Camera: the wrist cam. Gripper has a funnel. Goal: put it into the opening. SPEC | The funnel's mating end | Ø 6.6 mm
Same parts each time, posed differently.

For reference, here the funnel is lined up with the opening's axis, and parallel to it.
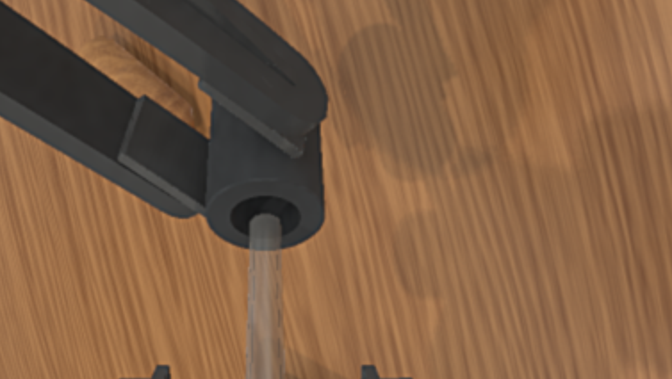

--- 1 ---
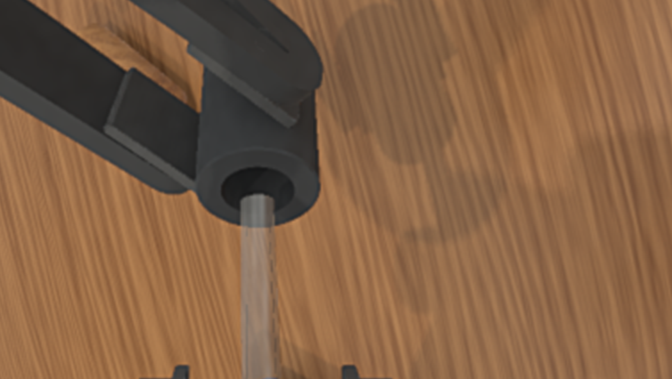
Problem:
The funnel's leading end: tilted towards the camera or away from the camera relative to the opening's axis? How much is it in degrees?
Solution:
Towards, 16.9 degrees
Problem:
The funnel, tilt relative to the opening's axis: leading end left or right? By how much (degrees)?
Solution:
Left, 1.5 degrees

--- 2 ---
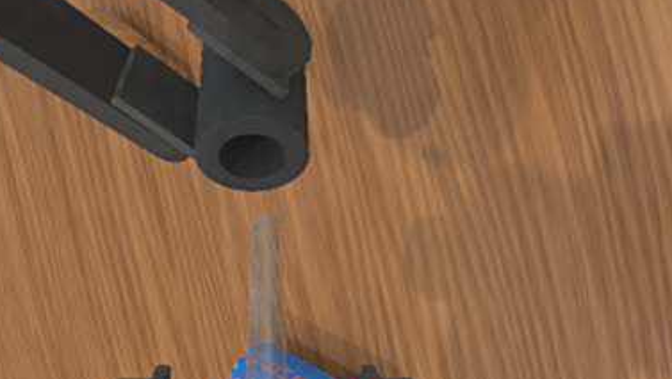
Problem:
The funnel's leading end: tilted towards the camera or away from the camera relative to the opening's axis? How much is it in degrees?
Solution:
Towards, 0.1 degrees
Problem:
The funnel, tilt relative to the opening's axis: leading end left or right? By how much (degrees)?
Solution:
Right, 0.1 degrees

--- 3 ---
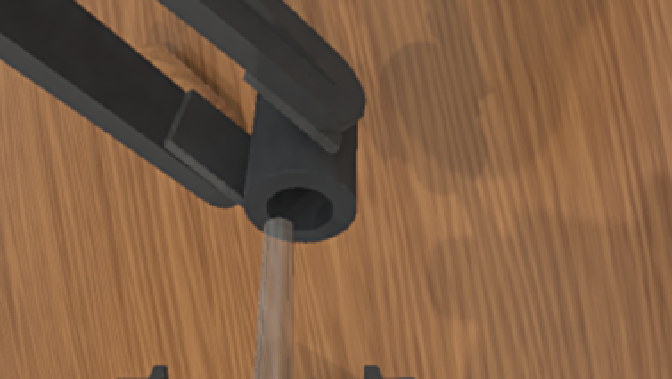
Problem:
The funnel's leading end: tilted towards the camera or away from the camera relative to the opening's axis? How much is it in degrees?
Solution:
Away, 0.2 degrees
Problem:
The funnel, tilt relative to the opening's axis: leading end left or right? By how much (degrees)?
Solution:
Left, 2.2 degrees

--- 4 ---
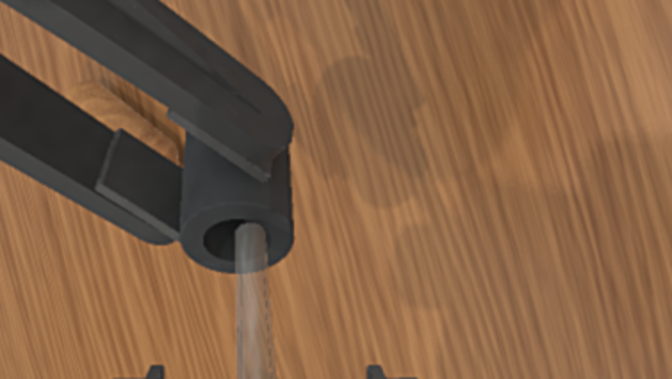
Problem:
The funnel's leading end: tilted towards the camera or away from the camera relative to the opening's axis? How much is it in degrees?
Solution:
Away, 1.8 degrees
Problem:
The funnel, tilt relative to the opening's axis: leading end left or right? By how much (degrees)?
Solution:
Left, 1.2 degrees

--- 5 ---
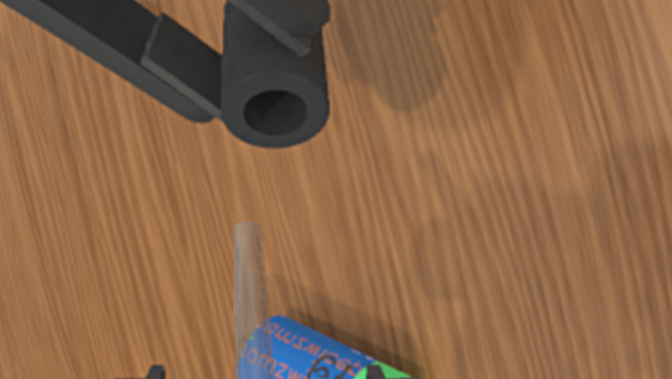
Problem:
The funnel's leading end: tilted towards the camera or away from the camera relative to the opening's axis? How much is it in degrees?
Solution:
Away, 2.9 degrees
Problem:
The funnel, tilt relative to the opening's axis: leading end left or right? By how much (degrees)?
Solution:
Left, 2.0 degrees

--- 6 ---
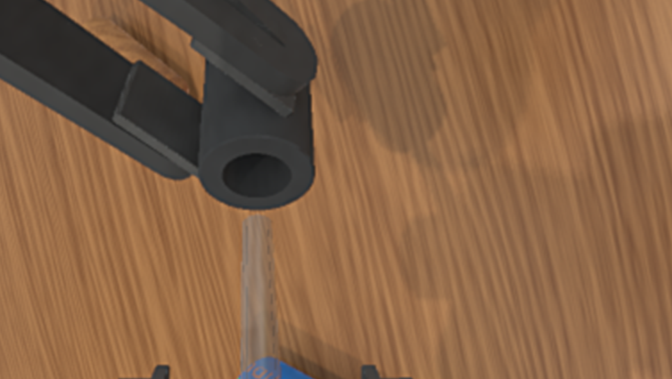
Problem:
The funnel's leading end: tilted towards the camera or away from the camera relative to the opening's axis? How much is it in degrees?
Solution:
Away, 0.3 degrees
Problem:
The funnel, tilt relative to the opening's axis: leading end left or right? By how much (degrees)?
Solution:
Left, 1.3 degrees

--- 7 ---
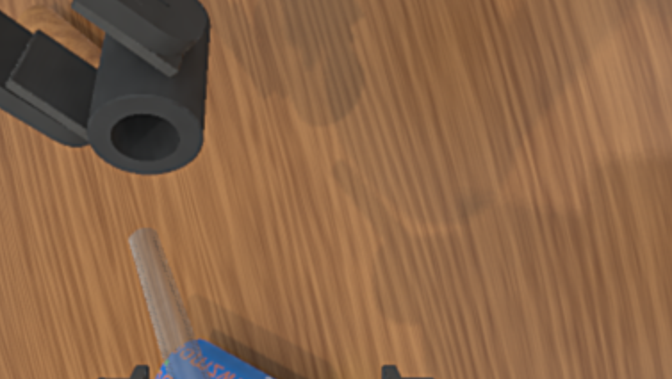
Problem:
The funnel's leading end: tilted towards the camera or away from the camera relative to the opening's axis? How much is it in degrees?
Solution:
Away, 5.7 degrees
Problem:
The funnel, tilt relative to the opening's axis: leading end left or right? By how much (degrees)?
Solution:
Left, 17.8 degrees
